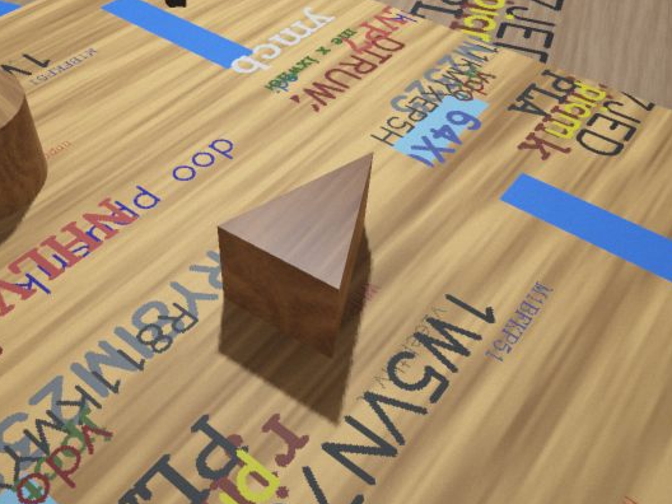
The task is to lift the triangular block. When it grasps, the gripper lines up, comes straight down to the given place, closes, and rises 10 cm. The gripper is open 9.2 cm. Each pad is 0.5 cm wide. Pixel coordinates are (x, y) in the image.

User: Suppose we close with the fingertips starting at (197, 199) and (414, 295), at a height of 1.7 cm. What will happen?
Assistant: It's held firmly, and lifts cleanly.
